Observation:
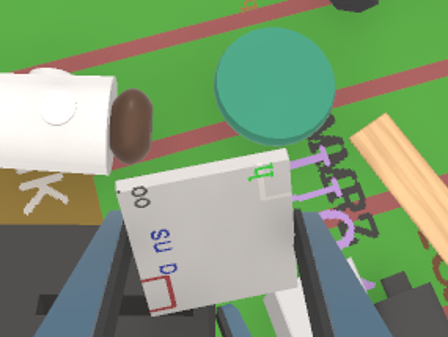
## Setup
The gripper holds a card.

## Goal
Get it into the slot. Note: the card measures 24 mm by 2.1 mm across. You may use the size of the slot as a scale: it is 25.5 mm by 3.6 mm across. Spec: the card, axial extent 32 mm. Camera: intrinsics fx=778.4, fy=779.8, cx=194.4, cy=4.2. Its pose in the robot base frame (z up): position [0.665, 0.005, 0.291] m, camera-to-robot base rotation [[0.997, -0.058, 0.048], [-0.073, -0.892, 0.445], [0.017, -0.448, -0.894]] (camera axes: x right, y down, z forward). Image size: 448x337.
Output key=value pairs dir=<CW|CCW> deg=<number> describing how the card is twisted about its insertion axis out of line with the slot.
dir=CCW deg=9.5
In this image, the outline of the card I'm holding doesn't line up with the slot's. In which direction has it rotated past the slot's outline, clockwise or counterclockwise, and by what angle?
Counterclockwise, 9.5°.
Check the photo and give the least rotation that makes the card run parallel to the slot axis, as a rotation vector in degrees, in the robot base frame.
[1, 5, -2]
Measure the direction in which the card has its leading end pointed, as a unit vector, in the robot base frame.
[0.10, -0.43, -0.90]
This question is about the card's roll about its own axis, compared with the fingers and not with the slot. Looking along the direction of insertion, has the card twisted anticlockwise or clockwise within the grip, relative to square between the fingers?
anticlockwise
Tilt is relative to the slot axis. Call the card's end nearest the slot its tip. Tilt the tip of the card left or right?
Left
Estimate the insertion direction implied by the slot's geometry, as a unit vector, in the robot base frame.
[0.00, -0.42, -0.91]
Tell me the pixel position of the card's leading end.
(224, 296)
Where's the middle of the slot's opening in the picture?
(115, 305)
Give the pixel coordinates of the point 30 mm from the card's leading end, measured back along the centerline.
(203, 178)
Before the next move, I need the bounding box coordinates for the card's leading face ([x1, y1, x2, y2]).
[150, 276, 297, 317]
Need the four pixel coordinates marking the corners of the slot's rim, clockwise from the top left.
(39, 294), (193, 295), (193, 316), (35, 314)
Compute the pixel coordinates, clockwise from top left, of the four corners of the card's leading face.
(150, 305), (294, 276), (297, 288), (151, 317)
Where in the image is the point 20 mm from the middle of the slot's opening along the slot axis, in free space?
(104, 231)
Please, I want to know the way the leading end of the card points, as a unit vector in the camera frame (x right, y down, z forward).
[0.12, 0.78, 0.62]
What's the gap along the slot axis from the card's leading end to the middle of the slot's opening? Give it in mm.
1 mm
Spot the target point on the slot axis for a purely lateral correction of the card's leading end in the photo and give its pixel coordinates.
(114, 300)
